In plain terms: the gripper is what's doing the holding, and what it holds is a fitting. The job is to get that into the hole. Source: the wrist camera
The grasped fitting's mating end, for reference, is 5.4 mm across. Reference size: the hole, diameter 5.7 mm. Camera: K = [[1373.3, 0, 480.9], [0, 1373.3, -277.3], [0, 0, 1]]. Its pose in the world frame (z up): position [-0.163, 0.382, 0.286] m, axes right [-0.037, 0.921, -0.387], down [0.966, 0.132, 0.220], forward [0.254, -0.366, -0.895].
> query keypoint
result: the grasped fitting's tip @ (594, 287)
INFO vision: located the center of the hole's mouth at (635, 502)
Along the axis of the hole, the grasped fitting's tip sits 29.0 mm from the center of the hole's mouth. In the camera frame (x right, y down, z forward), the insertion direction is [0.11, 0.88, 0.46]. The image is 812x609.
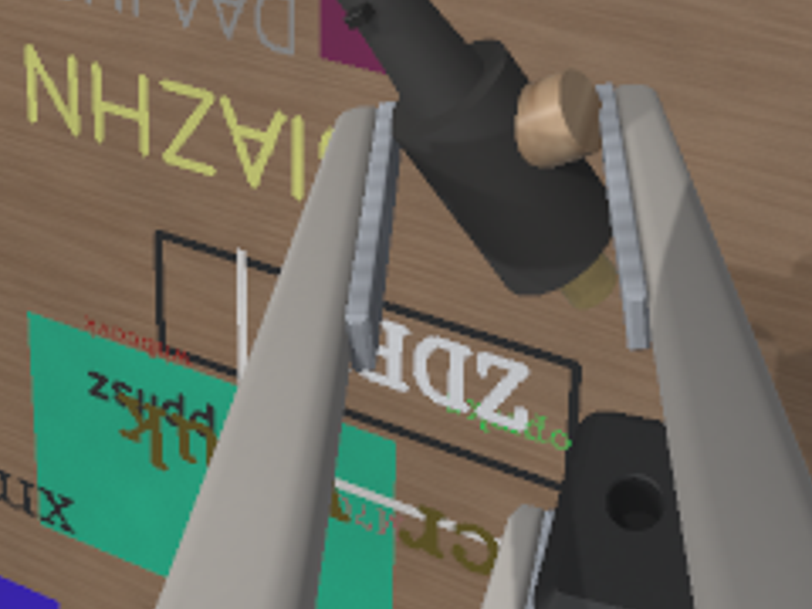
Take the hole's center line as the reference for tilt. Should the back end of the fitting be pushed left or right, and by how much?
Right, 27°
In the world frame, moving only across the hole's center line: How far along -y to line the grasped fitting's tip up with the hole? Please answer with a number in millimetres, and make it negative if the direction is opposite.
-2.8
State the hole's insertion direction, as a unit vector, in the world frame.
[0.97, 0.05, -0.25]
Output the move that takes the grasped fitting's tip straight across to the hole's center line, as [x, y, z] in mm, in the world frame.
[0.2, 2.8, 1.5]
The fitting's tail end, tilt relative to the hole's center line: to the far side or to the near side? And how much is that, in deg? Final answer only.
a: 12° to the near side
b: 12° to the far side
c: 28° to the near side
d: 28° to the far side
b
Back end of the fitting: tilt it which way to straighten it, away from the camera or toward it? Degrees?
Toward the camera, 12°
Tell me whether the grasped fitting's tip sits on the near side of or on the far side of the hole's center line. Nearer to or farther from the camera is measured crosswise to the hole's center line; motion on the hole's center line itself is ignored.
far side
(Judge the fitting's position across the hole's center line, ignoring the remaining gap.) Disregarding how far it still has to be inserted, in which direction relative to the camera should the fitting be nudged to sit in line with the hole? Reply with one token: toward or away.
toward
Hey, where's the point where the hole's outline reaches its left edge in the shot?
(607, 503)
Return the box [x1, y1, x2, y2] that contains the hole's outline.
[607, 476, 662, 529]
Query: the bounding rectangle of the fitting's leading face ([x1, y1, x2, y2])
[570, 264, 618, 310]
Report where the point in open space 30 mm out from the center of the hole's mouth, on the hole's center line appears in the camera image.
(617, 300)
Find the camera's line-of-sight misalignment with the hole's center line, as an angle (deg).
33°
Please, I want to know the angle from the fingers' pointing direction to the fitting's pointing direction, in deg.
90°
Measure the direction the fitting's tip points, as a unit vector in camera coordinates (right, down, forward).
[0.55, 0.81, 0.22]
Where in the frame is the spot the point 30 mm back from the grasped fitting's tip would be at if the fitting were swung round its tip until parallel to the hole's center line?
(570, 41)
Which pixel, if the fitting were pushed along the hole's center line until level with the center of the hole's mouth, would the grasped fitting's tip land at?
(612, 480)
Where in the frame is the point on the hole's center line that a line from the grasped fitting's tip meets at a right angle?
(618, 307)
